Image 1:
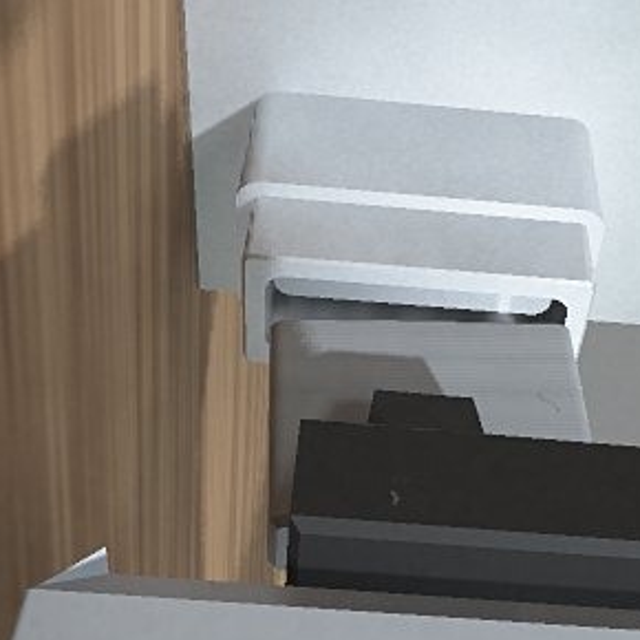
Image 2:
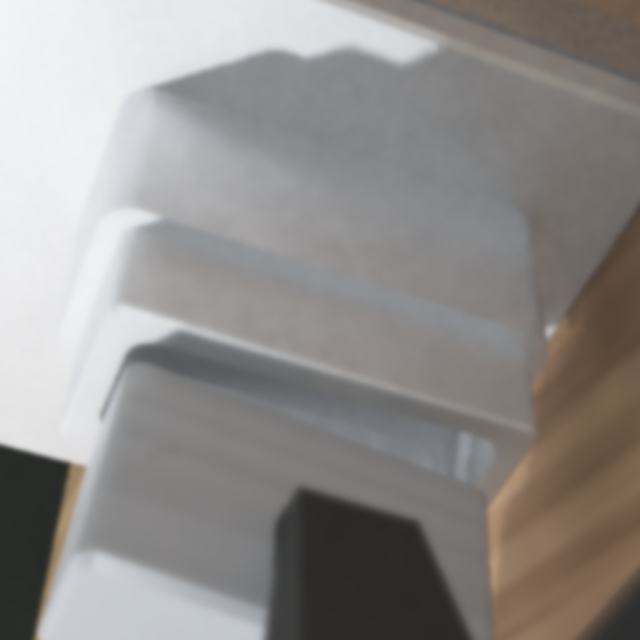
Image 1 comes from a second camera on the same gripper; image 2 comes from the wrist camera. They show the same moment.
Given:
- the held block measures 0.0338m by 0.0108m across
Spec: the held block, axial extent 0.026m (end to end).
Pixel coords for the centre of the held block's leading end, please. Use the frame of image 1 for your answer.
(418, 345)
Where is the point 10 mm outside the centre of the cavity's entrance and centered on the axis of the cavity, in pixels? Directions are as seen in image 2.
(298, 520)
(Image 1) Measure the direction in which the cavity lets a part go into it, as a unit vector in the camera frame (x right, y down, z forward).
[0.00, -0.70, 0.72]
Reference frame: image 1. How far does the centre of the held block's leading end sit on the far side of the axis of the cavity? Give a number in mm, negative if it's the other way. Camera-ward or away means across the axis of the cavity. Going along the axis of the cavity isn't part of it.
0
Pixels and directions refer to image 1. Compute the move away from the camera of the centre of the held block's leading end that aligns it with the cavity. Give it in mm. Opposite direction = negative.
0
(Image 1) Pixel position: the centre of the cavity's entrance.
(414, 325)
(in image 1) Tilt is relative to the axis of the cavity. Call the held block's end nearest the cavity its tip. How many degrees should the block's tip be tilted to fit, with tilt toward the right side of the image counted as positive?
5°
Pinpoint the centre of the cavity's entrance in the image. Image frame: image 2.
(300, 436)
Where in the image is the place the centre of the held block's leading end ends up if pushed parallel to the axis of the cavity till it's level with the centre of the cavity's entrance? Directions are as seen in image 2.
(293, 436)
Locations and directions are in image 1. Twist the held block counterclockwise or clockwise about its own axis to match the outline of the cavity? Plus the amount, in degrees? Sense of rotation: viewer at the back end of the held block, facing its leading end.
Counterclockwise, 1 deg
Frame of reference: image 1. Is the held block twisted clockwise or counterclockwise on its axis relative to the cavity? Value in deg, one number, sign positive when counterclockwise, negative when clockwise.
-1
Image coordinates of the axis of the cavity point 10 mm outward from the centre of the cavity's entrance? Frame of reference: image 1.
(412, 388)
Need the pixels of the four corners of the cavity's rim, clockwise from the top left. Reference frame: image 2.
(131, 336), (504, 444), (448, 525), (93, 429)
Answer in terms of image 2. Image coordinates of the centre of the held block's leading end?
(293, 465)
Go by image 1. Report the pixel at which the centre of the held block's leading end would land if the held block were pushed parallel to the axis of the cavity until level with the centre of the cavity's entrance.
(419, 324)
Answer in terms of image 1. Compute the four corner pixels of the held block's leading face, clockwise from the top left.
(278, 318), (562, 323), (546, 371), (276, 367)
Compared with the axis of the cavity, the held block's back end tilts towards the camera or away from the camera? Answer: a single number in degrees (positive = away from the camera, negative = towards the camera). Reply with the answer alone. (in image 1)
7
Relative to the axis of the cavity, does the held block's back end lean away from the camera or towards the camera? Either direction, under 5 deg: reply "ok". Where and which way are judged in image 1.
Away
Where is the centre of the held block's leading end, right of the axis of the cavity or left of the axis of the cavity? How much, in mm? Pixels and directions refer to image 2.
Left, 1 mm
